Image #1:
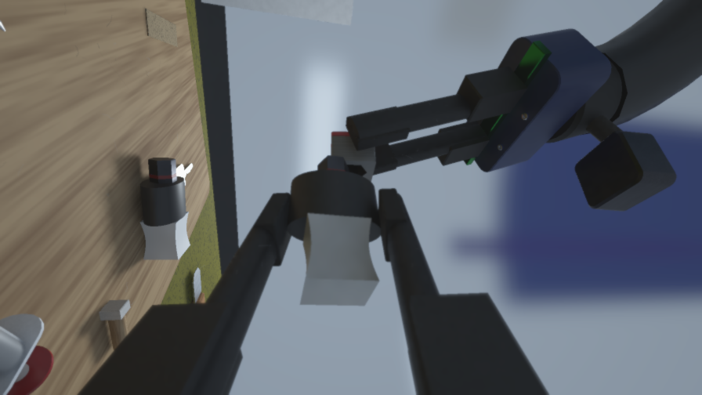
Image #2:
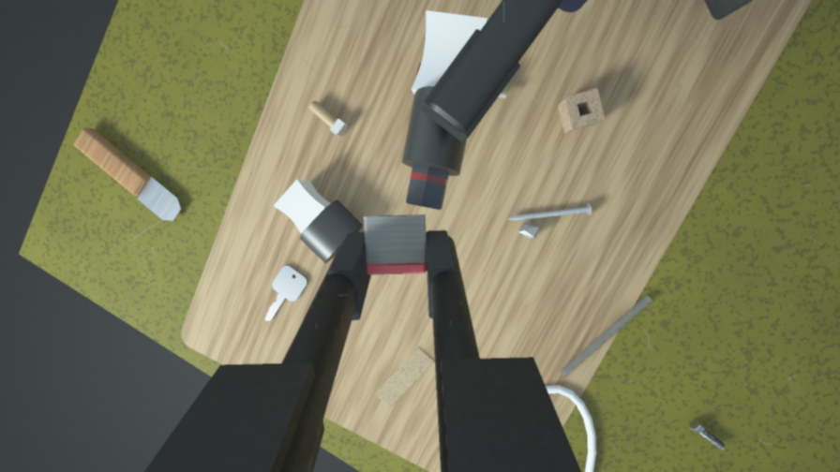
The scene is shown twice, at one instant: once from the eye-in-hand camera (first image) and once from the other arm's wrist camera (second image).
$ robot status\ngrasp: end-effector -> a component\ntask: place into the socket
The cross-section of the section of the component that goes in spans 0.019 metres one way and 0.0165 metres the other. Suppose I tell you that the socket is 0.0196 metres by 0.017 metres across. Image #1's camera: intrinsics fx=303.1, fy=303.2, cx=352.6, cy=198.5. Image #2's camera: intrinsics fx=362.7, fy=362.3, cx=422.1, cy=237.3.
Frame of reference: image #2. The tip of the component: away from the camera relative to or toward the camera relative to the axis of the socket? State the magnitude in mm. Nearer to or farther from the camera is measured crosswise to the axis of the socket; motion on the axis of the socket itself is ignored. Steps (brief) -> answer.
Image #2: leading end at [424, 206], socket at [396, 215]
Image #1: leading end at [333, 165], socket at [352, 172]
Let g be the gap along the axis, d the offset away from image #2's camera, and s the offset to the right in image #2
s ≈ 12.6 mm
In image #2 it looks 3.8 mm out along the axis: 1.0 g + 0.02 d = 3.8
In image #1 it looks -11.3 mm across the axis (right is positive): -1.0 d + 0.06 s = -11.3
Solving: g = 3.6 mm, d = 12.1 mm
Answer: away, 12.1 mm
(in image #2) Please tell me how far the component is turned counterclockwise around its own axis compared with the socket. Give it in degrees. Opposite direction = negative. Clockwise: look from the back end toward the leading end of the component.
-8
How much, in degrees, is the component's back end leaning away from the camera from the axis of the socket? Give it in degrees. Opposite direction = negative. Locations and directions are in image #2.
-2
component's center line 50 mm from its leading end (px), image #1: [335, 234]
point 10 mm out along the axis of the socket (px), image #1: [352, 185]
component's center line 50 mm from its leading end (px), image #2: [444, 100]
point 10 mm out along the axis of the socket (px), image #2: [396, 192]
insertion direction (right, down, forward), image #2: [0.03, 1.00, 0.08]
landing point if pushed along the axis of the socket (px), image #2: [424, 214]
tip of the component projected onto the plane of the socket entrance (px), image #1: [333, 160]
